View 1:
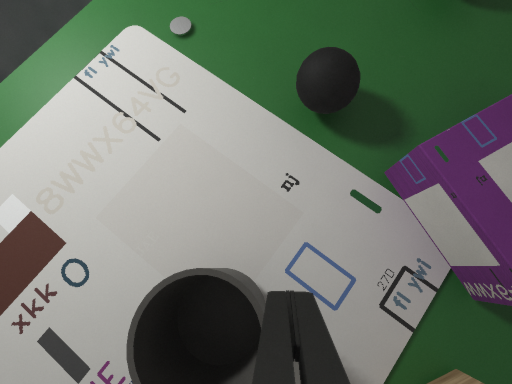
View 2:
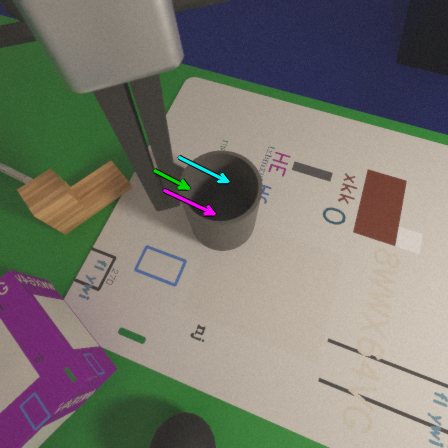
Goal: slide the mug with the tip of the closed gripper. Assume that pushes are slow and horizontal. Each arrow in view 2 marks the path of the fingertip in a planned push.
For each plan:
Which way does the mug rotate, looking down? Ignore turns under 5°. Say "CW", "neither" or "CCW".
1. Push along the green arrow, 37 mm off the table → neither
